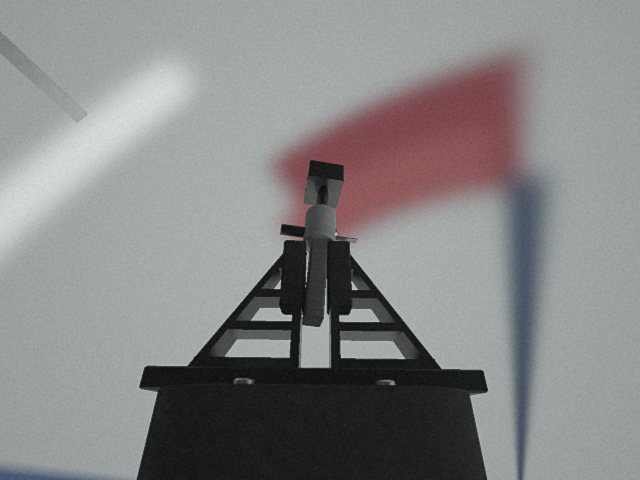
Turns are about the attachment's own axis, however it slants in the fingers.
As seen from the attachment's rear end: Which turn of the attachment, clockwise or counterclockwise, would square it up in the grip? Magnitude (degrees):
counterclockwise, 7.9°
